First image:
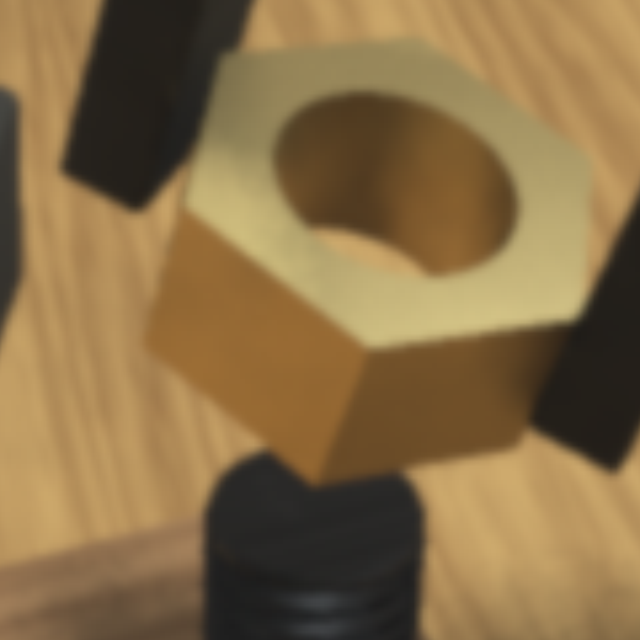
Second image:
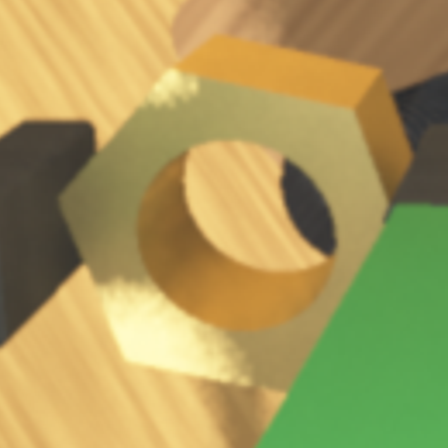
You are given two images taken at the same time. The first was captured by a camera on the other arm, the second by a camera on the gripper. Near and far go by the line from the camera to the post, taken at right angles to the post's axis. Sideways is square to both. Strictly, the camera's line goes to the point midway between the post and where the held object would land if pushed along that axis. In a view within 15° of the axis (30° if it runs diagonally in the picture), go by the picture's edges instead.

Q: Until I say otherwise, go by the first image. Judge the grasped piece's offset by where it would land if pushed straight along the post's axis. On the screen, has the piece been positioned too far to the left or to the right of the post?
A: It has been positioned too far to the right.
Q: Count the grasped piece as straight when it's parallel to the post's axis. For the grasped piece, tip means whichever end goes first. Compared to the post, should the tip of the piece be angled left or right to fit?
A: Right.
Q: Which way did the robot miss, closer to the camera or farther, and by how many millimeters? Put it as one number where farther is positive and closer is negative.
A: +4.0 mm
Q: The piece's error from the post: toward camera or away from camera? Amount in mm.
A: Away from camera, 4.0 mm.
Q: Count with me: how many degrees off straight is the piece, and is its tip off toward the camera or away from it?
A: 11 degrees, away from the camera.
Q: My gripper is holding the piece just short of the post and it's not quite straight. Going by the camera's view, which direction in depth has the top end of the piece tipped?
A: Toward the camera
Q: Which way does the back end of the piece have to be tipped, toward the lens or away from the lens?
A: Away from the lens
